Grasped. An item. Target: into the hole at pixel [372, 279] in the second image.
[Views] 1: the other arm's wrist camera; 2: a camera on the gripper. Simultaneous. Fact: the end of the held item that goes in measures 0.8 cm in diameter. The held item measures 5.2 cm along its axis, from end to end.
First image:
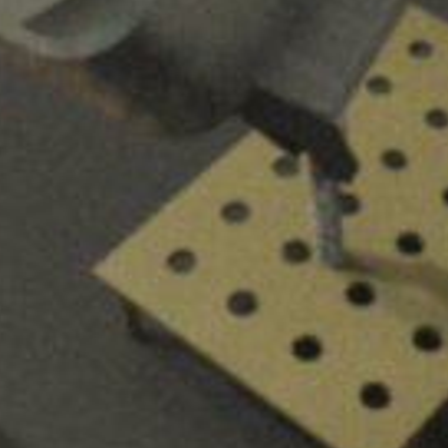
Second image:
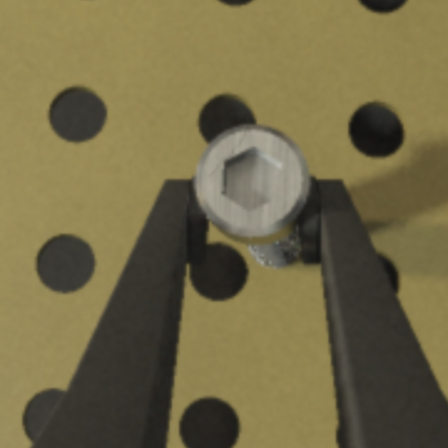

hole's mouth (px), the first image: (360,294)
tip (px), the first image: (330,255)
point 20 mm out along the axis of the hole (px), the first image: (363,247)
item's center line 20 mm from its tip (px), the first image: (326,205)
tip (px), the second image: (275,242)
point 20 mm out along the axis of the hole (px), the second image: (385,263)
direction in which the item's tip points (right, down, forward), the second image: [0.07, 0.19, 0.98]
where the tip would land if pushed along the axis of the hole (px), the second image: (275,242)
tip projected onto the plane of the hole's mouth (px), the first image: (330,256)
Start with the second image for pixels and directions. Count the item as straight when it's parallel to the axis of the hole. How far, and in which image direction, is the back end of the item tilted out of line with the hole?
4° to the left
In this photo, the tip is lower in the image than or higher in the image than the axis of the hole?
higher
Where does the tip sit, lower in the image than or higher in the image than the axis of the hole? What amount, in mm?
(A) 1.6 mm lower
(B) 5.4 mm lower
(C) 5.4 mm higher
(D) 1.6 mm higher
C
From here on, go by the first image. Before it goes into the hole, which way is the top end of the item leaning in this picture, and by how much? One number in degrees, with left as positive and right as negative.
3°
